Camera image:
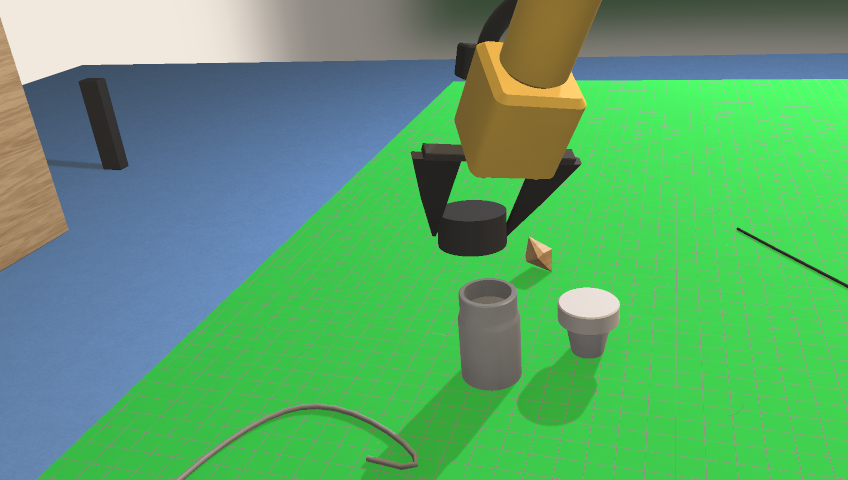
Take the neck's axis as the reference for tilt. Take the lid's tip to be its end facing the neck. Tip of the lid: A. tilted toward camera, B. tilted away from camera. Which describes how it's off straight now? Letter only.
A
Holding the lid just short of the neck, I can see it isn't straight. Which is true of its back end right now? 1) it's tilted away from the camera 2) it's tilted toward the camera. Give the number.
1
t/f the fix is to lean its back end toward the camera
true
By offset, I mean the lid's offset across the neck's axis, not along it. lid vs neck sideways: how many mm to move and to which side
9 mm, right
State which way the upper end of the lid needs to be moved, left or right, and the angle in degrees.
Left, 2 degrees
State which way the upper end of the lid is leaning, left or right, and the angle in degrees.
Right, 2 degrees
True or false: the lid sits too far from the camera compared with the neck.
True
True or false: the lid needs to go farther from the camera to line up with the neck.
False
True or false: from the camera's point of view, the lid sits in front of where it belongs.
False
